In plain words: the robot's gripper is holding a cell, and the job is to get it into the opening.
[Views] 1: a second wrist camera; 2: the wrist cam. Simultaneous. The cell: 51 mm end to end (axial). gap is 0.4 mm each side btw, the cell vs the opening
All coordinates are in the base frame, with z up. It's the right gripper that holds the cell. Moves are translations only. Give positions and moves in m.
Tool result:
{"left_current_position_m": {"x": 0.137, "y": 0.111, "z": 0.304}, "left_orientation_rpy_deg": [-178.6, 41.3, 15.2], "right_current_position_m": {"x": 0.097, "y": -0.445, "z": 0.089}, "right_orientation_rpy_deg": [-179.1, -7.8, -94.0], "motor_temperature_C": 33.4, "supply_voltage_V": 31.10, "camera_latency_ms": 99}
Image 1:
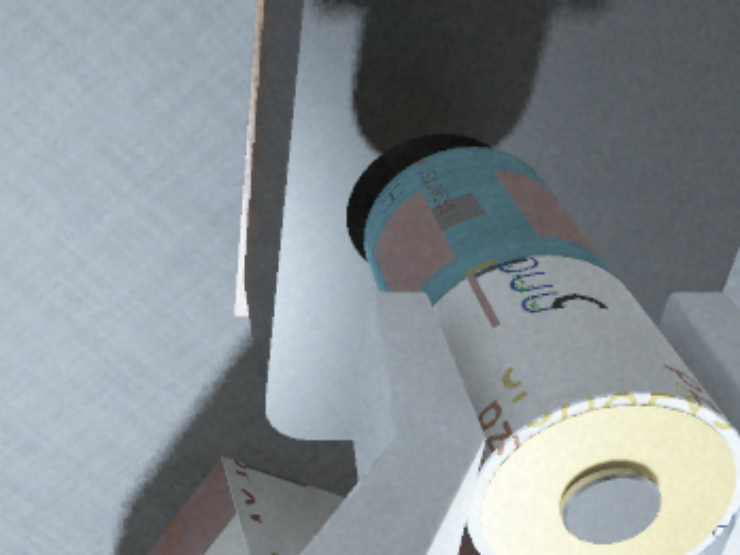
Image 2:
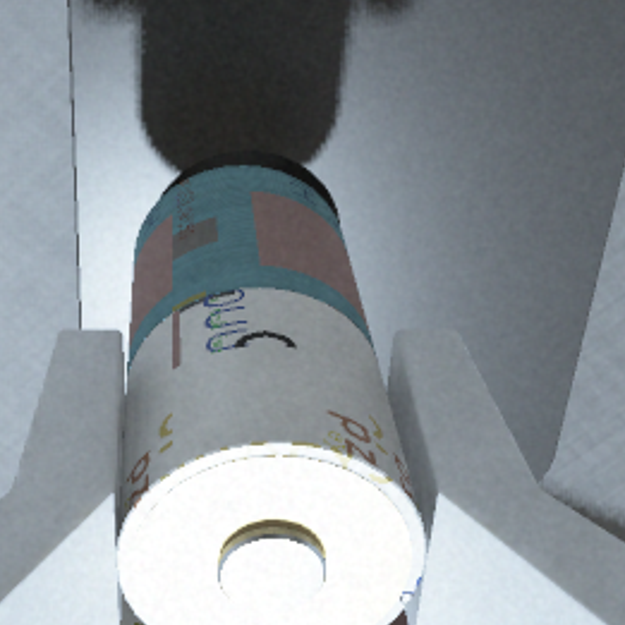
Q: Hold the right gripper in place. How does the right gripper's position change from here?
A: {"x": 0.000, "y": 0.000, "z": 0.000}
